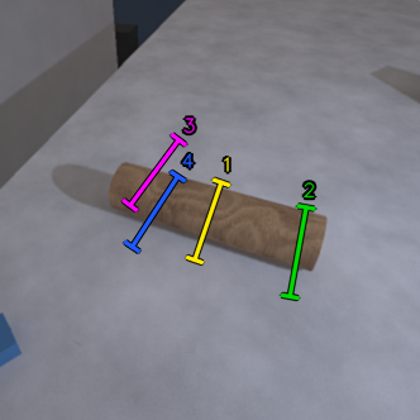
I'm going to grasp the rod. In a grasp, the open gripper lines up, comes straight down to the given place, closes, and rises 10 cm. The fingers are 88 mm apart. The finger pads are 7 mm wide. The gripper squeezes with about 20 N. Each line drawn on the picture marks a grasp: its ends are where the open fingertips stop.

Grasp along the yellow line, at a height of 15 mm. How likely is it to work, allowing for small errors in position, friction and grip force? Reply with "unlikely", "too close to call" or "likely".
likely
